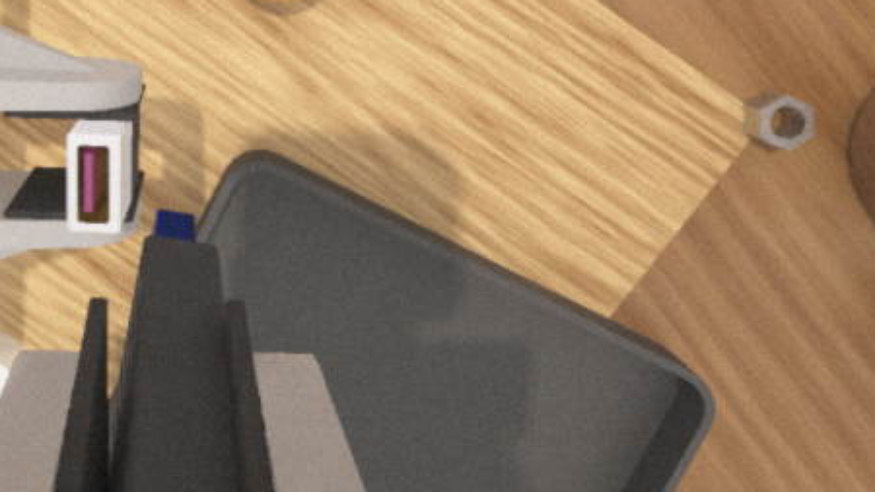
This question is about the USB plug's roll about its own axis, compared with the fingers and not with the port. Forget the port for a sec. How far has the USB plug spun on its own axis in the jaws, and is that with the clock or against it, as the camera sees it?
9 degrees with the clock

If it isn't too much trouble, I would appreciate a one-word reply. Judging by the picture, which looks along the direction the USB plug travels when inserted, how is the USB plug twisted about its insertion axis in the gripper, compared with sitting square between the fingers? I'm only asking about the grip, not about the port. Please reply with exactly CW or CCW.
CW

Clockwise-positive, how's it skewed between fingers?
+9°

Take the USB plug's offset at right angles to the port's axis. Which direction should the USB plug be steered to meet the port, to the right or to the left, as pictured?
It should be steered to the left.

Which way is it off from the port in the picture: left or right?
Right

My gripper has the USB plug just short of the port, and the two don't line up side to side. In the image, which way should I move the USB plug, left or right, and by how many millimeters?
Left, 13 mm

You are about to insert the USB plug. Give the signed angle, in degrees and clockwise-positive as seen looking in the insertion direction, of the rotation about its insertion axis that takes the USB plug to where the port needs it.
-9°

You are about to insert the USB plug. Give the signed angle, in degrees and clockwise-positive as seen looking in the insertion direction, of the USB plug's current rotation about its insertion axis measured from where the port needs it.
+9°

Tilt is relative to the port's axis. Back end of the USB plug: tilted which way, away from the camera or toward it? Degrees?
Away from the camera, 3°

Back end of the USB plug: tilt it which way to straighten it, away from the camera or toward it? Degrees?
Toward the camera, 3°

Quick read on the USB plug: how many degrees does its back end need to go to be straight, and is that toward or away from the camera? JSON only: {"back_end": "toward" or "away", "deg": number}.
{"back_end": "toward", "deg": 3}

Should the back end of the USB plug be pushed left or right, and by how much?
Left, 6°

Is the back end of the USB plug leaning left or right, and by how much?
Right, 6°

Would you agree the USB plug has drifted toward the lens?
Yes
